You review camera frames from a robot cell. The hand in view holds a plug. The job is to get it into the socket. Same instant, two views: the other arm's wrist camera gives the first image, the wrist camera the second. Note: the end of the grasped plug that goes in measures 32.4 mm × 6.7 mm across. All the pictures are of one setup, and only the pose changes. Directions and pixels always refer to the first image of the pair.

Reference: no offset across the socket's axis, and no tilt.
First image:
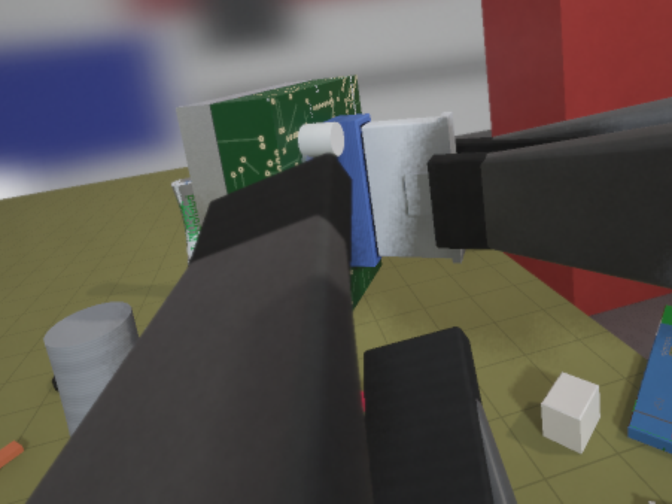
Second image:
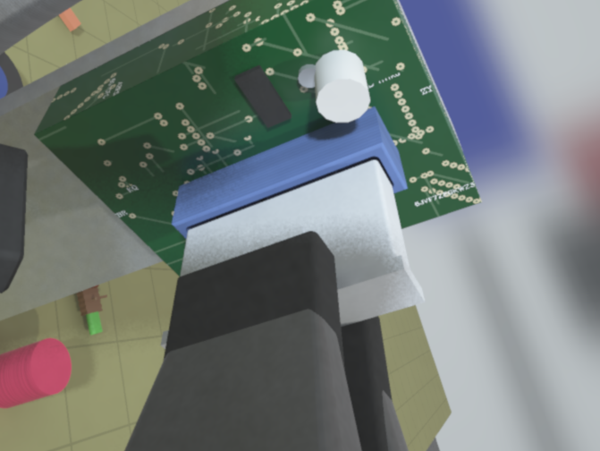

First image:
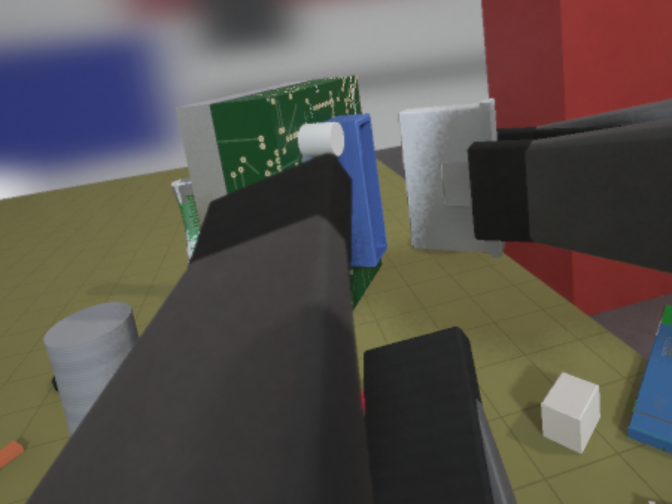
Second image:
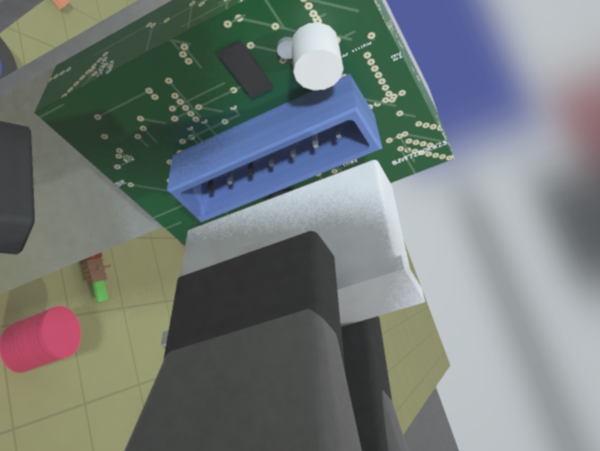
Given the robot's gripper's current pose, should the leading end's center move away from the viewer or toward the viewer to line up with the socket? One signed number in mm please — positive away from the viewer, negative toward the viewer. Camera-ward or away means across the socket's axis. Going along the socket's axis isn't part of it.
0.6
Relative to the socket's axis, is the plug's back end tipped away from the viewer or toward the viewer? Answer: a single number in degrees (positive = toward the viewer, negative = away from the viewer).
3
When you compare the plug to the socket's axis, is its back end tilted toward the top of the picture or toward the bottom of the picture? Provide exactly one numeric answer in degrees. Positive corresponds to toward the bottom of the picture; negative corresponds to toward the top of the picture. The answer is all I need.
1
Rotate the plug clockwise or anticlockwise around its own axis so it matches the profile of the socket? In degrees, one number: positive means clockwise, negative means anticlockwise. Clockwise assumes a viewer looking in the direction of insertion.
-2
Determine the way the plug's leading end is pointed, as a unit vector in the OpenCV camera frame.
[-0.91, 0.04, 0.42]

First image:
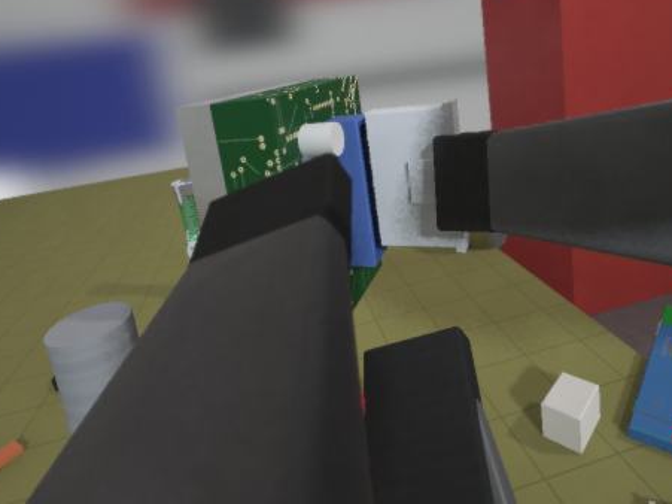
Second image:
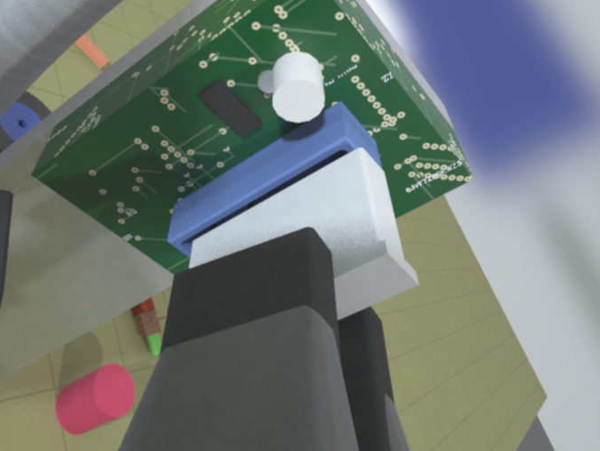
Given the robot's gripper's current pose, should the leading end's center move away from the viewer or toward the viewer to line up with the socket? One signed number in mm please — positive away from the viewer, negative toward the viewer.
1.4
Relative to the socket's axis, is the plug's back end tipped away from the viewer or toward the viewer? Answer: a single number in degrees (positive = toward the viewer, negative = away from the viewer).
0
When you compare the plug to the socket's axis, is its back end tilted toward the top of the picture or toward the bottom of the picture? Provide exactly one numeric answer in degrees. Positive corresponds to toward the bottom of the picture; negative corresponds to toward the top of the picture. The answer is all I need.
0
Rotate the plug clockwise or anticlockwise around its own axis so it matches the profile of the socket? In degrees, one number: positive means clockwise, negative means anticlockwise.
-1
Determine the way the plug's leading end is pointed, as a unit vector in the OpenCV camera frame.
[-0.93, 0.05, 0.36]

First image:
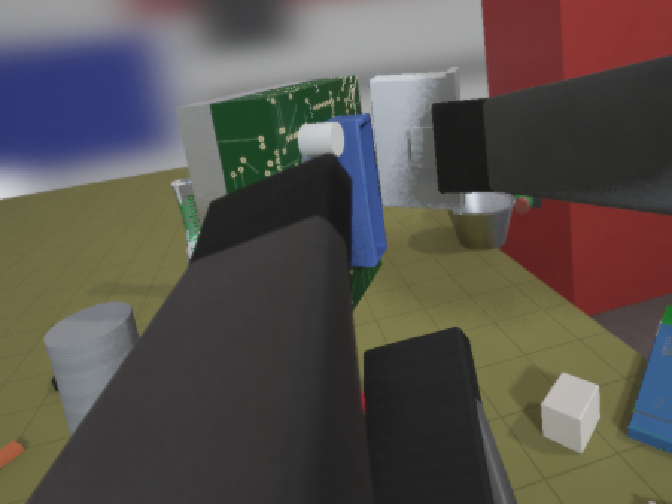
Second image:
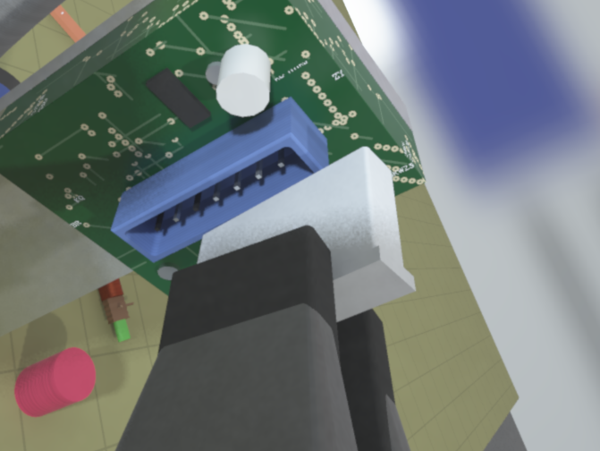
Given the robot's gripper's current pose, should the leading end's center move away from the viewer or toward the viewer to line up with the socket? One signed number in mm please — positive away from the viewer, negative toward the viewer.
-2.9
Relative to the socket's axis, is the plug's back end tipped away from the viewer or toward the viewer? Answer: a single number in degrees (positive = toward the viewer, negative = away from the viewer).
0
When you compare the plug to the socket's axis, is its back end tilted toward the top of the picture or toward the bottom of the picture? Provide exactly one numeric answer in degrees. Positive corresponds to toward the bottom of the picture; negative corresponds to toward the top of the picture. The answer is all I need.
3
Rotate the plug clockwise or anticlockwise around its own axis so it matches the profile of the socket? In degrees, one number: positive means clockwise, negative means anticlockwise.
5
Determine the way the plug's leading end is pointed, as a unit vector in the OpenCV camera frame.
[-0.93, 0.00, 0.35]

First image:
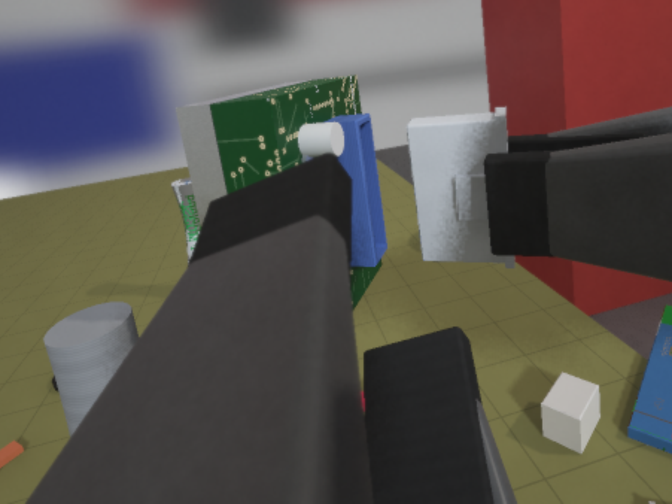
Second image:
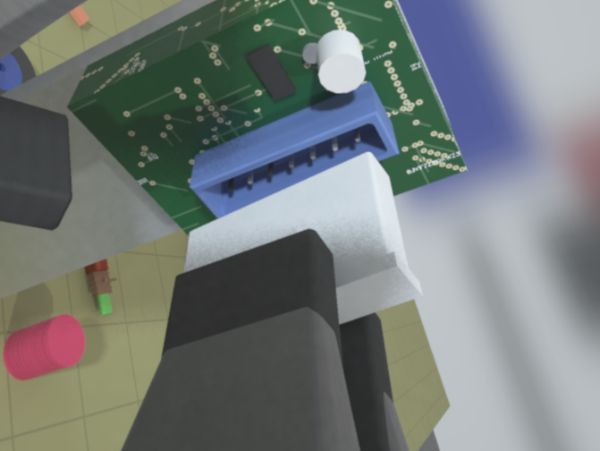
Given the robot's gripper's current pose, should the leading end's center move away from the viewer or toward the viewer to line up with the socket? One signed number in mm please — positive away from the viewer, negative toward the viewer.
4.1
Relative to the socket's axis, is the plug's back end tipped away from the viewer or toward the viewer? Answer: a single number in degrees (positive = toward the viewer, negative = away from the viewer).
-3
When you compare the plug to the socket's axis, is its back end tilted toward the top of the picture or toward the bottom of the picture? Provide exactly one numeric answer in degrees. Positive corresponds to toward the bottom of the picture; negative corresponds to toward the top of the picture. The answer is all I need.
0
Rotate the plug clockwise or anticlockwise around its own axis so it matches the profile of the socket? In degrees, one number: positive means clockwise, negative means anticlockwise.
5
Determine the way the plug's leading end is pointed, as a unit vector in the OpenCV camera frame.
[-0.95, 0.05, 0.32]

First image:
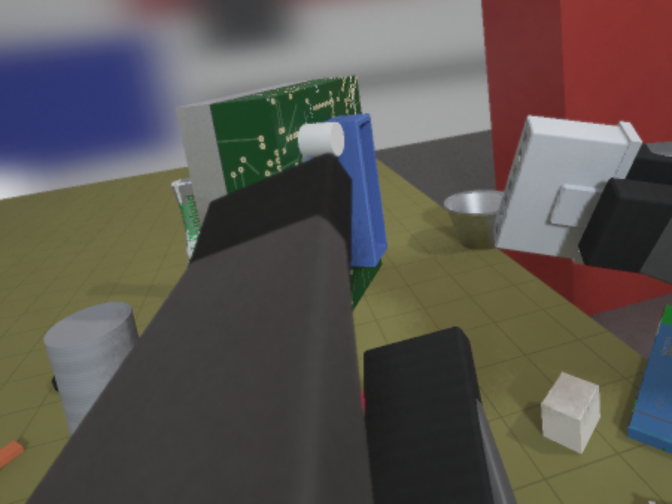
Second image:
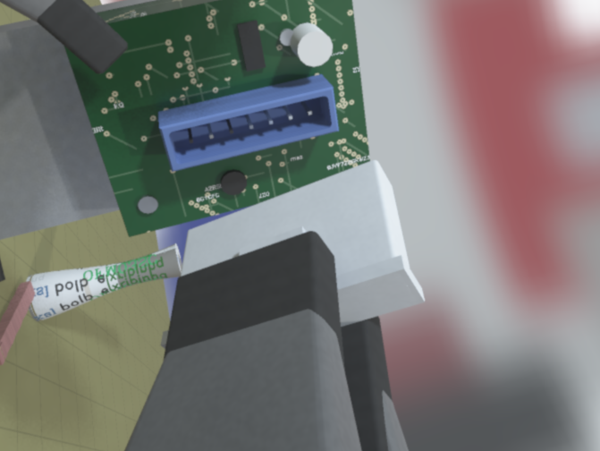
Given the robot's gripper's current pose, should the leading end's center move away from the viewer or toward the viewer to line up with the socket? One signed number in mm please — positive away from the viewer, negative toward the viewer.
0.0
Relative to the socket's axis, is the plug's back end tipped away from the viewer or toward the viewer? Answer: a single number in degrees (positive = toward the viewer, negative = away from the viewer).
-17
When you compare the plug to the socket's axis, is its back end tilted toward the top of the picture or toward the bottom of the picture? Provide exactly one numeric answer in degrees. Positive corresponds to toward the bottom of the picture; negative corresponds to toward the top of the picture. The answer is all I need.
9
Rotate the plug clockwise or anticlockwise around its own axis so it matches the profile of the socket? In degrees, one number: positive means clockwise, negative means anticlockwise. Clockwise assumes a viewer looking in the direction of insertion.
20
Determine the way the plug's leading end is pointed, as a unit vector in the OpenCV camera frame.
[-0.99, -0.13, 0.09]
